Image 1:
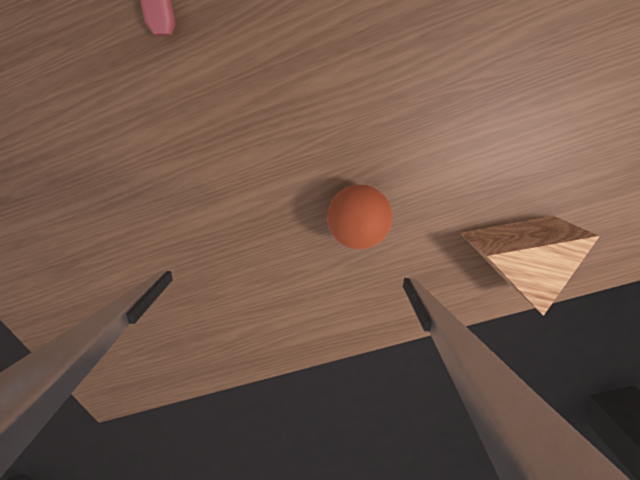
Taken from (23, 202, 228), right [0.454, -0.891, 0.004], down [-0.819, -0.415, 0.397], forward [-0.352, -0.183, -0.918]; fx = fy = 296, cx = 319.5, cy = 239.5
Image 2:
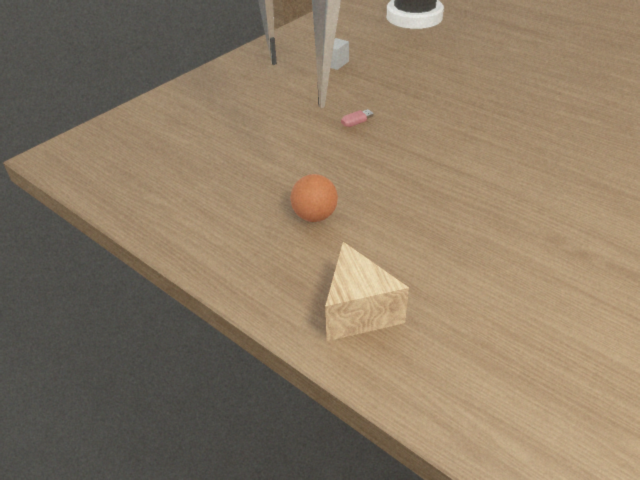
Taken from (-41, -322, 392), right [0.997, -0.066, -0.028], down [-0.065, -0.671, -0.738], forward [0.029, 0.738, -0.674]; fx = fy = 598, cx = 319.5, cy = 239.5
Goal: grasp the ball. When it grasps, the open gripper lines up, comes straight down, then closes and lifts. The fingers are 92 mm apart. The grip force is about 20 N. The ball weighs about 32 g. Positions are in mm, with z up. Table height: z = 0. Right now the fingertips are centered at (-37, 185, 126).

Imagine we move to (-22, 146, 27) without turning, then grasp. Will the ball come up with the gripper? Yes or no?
Yes

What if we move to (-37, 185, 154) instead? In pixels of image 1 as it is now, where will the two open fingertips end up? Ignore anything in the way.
(130, 322) and (427, 330)

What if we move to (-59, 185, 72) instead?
(203, 258) and (359, 262)

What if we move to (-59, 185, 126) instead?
(158, 315) and (374, 320)

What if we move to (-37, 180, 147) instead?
(158, 314) and (432, 321)

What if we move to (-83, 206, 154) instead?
(41, 393) and (302, 399)

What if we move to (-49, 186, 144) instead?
(136, 327) and (395, 334)

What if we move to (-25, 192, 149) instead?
(127, 273) and (426, 282)

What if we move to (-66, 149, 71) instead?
(255, 290) and (402, 294)
